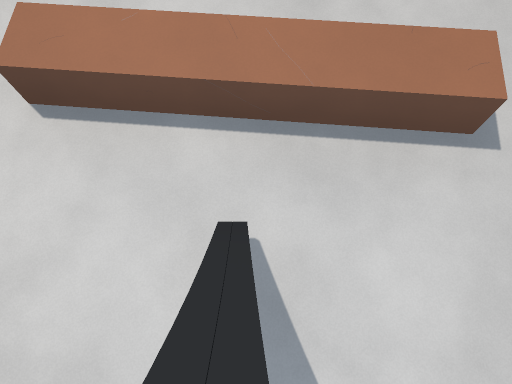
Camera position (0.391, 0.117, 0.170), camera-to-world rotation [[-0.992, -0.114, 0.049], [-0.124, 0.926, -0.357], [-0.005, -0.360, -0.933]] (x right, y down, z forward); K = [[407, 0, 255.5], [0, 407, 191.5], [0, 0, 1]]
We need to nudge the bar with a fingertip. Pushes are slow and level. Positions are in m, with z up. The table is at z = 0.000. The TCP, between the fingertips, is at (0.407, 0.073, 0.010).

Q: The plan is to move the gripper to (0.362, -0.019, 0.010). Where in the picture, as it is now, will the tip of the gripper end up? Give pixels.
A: (351, 55)

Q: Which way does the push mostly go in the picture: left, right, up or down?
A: up

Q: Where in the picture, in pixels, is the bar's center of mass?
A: (249, 69)

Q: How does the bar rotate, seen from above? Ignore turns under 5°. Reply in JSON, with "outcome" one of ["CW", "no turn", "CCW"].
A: {"outcome": "CCW"}

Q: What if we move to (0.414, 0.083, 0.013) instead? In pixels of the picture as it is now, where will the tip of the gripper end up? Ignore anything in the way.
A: (210, 249)
